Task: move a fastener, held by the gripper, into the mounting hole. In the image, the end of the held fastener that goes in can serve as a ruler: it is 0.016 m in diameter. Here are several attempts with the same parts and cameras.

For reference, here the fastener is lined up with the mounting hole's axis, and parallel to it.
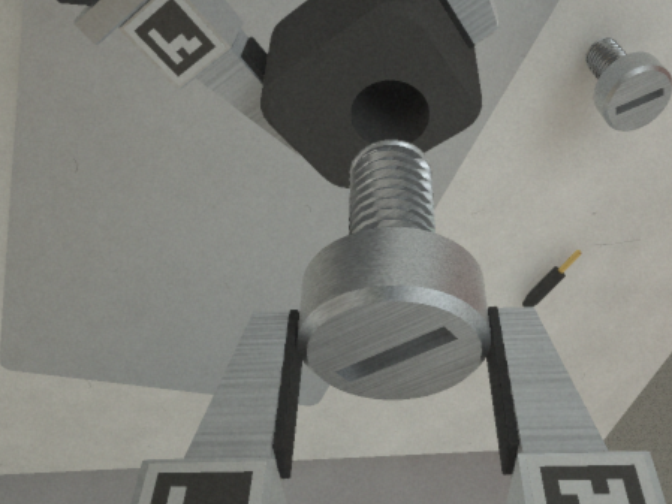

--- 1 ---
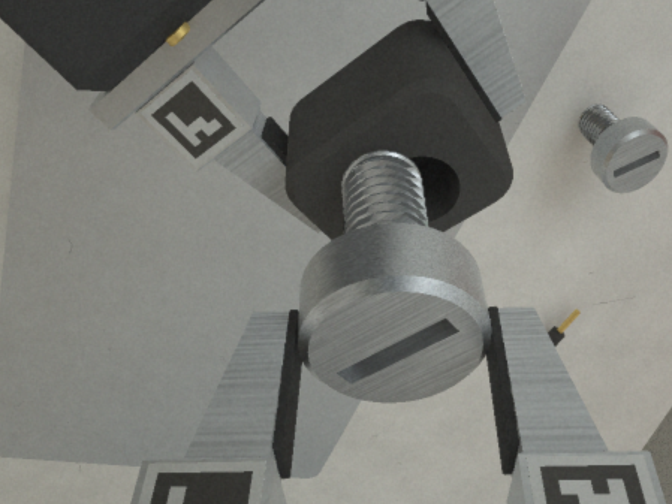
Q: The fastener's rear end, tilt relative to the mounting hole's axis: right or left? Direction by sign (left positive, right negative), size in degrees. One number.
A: 0
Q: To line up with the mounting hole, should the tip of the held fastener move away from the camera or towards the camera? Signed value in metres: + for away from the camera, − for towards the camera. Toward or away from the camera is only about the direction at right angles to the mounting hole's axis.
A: +0.004
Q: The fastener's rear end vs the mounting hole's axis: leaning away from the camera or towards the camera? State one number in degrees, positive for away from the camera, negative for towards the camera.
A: 0
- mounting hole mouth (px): (419, 191)

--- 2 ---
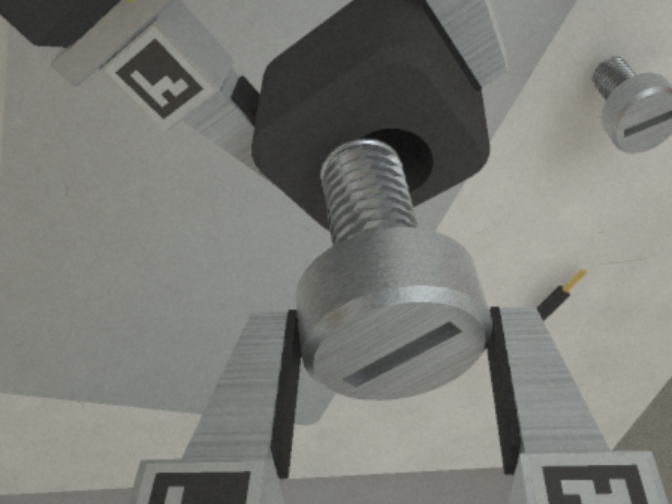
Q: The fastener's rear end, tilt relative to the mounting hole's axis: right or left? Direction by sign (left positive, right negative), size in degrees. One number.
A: -9
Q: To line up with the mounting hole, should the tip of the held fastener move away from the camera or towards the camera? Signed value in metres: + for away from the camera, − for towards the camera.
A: 0.000
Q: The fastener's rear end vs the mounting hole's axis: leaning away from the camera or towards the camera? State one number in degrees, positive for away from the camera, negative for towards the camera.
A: +1
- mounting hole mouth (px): (390, 164)

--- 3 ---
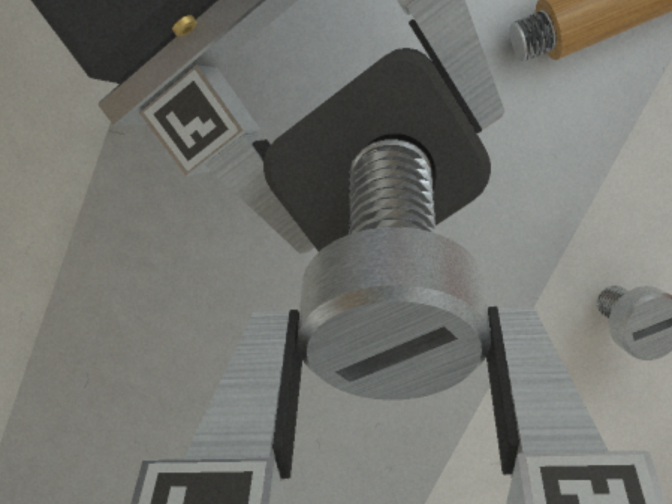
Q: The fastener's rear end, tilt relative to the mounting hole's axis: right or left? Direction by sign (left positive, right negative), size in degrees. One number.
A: -3
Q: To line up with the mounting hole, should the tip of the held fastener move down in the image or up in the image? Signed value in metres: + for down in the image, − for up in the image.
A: +0.002
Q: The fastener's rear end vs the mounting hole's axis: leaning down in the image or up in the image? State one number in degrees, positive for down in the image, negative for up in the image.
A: +30
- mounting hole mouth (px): (395, 176)

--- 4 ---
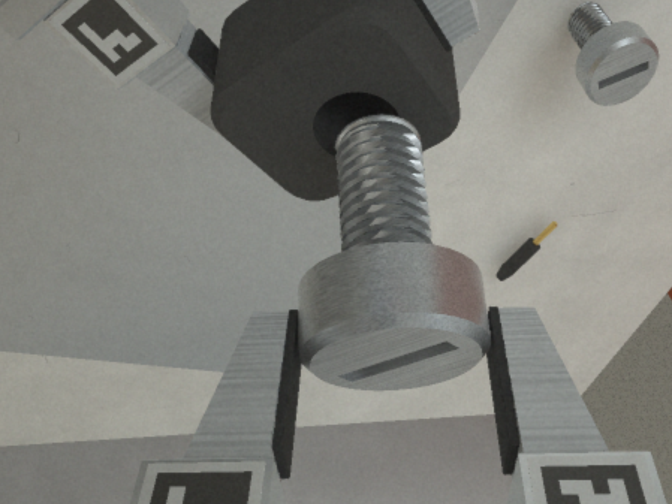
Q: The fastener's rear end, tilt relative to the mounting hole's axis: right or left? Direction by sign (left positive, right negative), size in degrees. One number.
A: -2
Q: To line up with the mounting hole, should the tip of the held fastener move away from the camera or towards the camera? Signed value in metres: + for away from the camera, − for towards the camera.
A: 0.000
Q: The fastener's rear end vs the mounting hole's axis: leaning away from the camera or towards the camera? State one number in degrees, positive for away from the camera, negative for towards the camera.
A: +8
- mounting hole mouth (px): (357, 128)

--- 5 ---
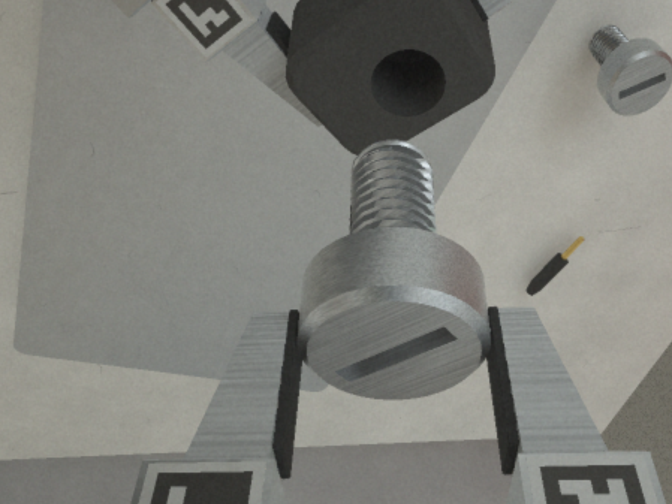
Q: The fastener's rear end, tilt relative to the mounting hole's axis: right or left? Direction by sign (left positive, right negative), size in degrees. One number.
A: 0
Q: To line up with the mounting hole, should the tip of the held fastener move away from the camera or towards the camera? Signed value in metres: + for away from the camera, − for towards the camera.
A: +0.001
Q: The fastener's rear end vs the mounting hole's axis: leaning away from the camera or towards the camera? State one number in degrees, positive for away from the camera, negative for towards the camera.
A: 0
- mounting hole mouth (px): (408, 84)

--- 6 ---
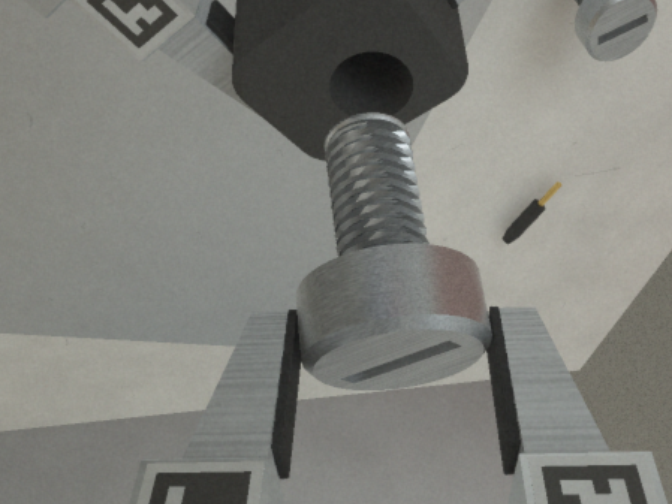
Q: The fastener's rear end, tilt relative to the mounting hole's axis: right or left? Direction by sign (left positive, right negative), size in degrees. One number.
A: -3
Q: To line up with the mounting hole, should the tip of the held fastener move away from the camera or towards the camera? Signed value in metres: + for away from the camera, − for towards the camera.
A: +0.002
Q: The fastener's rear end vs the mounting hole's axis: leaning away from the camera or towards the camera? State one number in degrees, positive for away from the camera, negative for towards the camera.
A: +7
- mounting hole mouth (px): (371, 87)

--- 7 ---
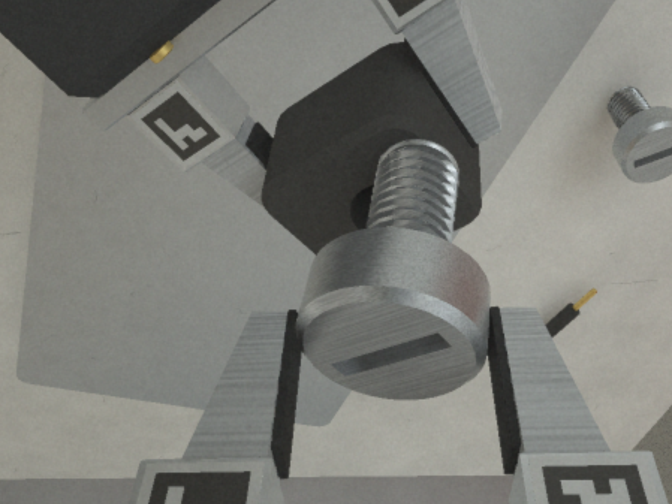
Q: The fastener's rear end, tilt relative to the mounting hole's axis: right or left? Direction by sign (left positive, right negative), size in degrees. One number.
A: +5
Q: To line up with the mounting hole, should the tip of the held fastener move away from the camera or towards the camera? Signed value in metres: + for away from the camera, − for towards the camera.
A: +0.012
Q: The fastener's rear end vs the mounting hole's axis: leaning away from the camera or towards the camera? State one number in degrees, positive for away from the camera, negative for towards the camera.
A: 0
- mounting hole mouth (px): (389, 213)
